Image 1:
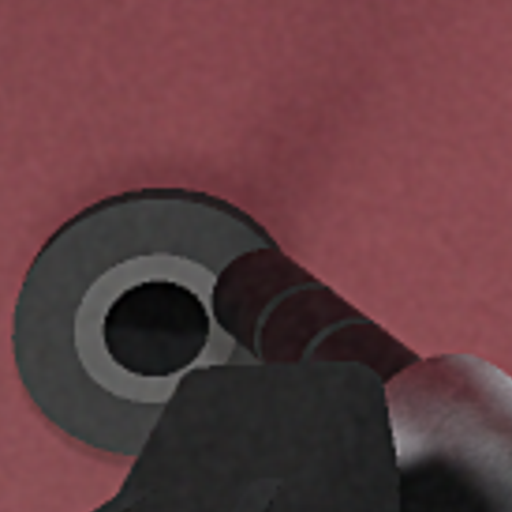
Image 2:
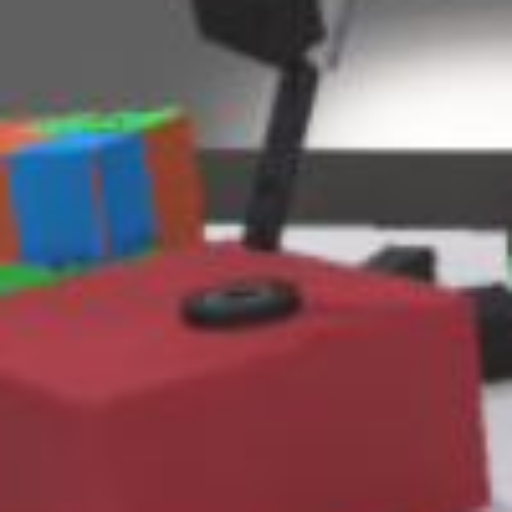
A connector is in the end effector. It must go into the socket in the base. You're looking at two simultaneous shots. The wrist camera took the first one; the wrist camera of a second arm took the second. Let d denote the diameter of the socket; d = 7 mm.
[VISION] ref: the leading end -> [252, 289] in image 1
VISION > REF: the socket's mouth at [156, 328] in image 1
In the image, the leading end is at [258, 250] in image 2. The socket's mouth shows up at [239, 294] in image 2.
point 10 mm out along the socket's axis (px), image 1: [145, 375]
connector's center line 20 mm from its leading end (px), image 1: [369, 384]
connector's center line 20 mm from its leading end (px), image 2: [288, 125]
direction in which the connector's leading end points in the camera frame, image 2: [-0.23, 0.97, 0.09]
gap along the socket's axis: 5 mm
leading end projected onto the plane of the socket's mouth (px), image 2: [262, 281]
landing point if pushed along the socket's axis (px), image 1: [254, 268]
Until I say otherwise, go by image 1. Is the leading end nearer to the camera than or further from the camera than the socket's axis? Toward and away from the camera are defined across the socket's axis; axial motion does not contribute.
nearer
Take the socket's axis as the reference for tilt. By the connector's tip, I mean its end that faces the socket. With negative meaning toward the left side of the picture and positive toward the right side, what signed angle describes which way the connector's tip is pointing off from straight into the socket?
-22°
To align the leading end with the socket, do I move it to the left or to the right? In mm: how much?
6 mm left
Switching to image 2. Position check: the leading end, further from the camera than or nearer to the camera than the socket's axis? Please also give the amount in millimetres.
7 mm further
